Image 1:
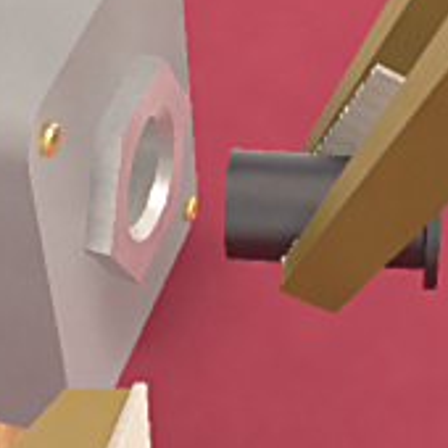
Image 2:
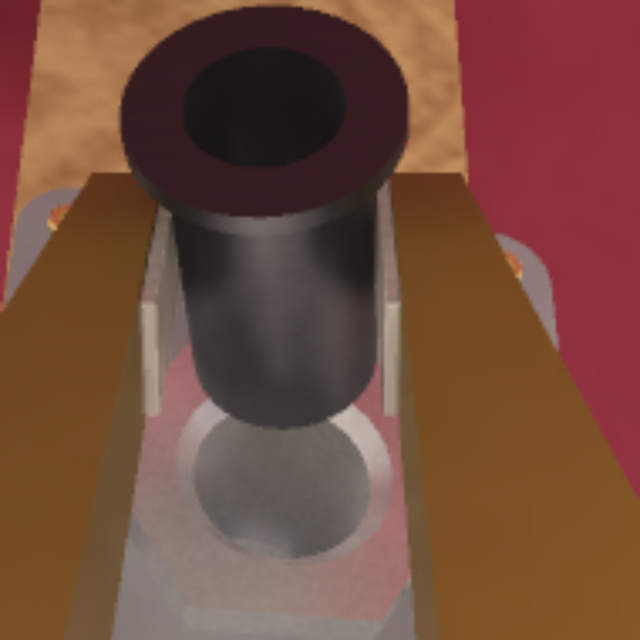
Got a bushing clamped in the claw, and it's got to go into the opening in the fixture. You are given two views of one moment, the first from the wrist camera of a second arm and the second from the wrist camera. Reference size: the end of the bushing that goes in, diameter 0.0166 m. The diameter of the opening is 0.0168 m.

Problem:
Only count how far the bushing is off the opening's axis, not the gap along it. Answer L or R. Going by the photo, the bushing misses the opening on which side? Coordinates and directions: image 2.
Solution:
L

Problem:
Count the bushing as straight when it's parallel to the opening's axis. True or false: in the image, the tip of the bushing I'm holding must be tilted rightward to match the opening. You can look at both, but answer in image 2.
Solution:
False

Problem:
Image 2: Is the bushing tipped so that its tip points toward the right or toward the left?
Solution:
Its tip points toward the right.

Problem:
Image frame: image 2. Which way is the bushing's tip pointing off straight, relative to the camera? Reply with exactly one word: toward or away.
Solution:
away

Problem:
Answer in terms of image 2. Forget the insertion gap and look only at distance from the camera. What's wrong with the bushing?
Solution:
Too far from the camera.

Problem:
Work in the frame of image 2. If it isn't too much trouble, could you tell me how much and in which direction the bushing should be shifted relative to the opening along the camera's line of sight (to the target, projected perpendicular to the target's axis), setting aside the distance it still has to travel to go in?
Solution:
4.2 mm toward the camera
